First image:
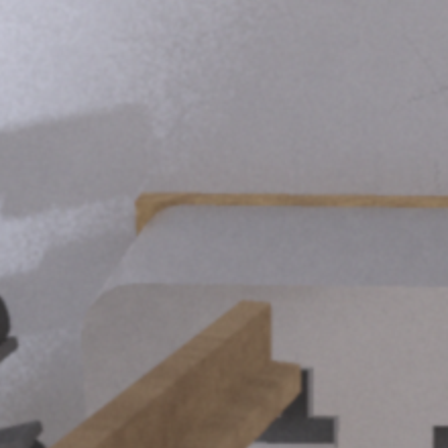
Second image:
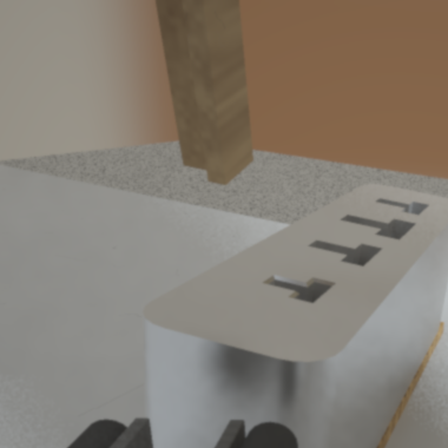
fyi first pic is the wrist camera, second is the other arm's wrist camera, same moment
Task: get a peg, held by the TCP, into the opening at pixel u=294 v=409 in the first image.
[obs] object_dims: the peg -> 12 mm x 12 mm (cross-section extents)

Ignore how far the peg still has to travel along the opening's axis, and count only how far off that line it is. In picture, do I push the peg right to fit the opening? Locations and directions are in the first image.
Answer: Yes

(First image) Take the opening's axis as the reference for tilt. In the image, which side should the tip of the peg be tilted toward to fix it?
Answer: Left

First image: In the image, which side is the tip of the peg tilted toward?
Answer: Right

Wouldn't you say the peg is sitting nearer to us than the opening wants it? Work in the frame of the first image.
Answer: Yes

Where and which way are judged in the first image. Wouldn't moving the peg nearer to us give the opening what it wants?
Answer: No

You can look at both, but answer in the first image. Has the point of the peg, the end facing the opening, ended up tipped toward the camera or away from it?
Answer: Toward the camera

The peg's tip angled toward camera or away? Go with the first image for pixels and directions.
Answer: toward
